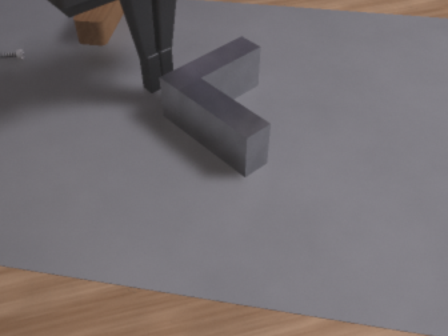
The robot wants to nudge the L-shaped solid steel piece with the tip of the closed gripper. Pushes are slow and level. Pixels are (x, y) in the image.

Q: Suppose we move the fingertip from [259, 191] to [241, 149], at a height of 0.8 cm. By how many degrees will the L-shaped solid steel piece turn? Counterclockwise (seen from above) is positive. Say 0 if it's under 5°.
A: 0
